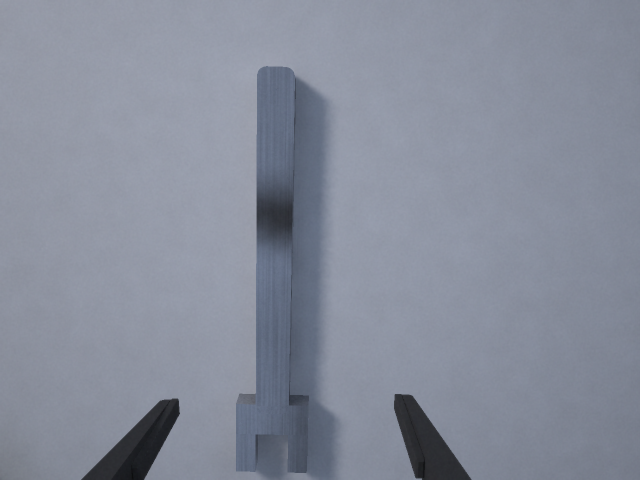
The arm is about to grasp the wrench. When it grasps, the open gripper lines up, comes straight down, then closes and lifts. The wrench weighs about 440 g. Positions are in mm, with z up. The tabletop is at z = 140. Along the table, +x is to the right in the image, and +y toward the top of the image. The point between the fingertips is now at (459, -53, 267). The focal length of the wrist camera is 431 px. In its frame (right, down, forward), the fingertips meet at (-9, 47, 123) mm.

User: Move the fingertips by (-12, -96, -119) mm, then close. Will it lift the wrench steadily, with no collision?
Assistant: No.

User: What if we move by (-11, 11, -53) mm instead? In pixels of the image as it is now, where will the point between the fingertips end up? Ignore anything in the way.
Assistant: (269, 304)

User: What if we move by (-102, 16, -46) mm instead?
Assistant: (26, 299)
